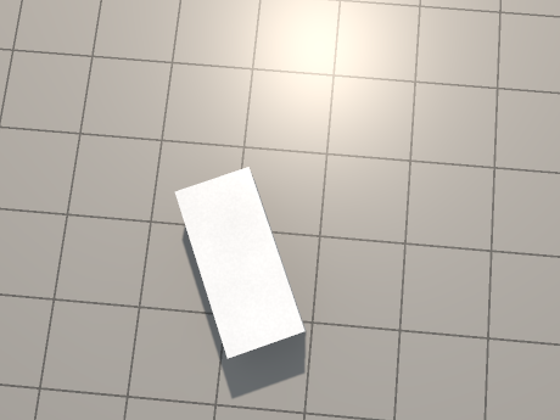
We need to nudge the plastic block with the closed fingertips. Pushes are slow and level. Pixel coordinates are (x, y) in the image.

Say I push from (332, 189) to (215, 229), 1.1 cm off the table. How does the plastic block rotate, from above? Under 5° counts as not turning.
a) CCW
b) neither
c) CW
a
